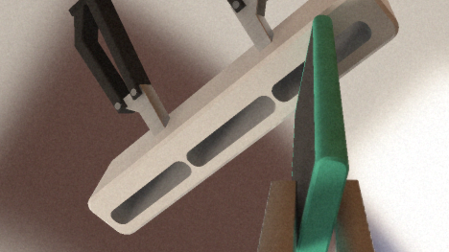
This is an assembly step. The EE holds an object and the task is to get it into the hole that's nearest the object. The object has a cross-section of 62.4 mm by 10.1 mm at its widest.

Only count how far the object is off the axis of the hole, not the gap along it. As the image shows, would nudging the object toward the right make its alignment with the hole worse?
No
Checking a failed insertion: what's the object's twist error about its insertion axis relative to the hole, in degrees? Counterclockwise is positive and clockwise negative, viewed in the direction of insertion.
39.3°
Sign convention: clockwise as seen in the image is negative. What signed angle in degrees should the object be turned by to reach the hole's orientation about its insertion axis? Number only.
-39.3
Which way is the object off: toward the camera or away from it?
Away from the camera, 3.2 mm.
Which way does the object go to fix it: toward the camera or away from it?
Toward the camera, 3.2 mm.
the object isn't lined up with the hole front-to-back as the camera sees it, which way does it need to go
forward, toward the camera
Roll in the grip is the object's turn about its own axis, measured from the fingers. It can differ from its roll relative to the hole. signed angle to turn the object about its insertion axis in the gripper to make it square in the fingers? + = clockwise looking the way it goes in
-11.6°
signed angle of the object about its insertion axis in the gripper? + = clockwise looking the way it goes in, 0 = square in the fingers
+11.6°
